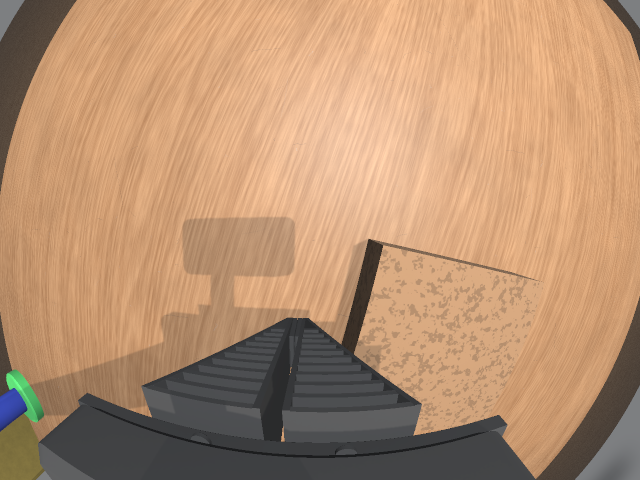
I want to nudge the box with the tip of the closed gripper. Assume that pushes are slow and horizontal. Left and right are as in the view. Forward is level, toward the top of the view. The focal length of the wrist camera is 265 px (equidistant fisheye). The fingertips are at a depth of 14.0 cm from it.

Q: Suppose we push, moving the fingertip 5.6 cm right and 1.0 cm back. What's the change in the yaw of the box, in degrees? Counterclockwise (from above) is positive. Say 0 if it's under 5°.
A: 0

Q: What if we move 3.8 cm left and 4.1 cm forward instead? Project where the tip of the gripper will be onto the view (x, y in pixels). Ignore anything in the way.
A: [227, 258]

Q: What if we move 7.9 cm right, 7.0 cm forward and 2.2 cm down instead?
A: [425, 207]

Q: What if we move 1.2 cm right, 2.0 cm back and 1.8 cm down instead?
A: [319, 348]

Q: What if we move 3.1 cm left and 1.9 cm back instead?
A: [247, 358]

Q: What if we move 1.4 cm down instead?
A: [299, 322]
